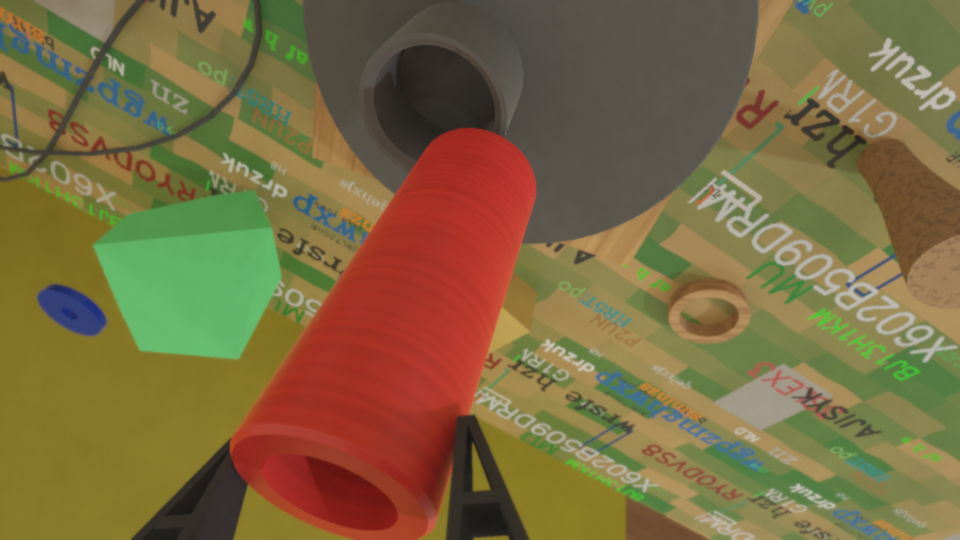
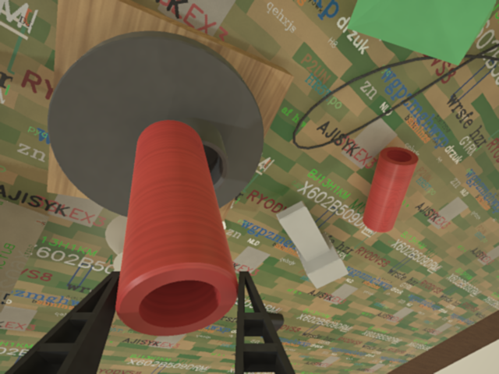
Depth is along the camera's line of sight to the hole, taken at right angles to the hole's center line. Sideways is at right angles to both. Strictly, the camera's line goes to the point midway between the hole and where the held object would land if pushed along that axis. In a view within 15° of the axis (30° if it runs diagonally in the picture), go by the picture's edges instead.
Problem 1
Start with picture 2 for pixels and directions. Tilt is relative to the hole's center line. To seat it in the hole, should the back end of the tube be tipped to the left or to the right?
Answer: left
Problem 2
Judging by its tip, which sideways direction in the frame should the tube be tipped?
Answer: Right
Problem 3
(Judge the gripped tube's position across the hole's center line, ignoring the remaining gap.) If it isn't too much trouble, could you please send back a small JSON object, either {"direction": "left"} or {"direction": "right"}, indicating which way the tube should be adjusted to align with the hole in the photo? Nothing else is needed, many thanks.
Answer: {"direction": "right"}
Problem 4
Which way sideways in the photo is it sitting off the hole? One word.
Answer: left
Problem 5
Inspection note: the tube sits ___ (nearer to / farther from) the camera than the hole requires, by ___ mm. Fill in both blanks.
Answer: Nearer to, 17 mm
